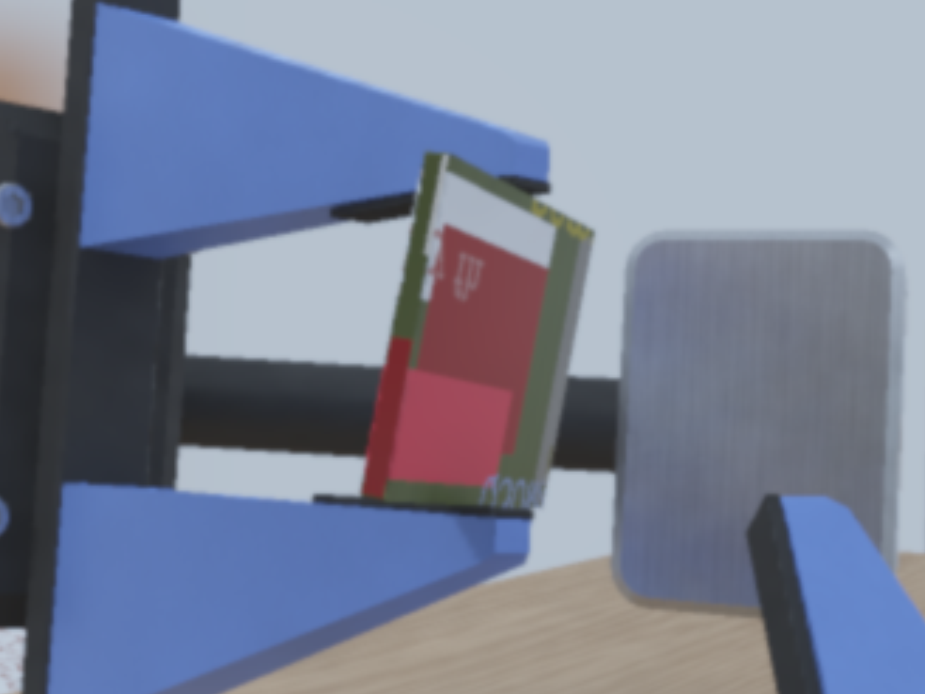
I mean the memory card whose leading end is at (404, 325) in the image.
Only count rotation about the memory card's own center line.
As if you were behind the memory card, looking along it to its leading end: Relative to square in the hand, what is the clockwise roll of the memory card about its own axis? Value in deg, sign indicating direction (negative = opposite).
-8

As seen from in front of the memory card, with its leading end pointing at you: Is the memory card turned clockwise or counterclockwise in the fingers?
Clockwise

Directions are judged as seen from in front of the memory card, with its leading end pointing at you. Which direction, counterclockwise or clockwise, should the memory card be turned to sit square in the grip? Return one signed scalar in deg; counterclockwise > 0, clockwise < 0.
+8

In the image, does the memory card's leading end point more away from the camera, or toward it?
Toward

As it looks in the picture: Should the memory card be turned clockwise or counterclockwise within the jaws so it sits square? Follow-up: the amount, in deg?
8 degrees counterclockwise
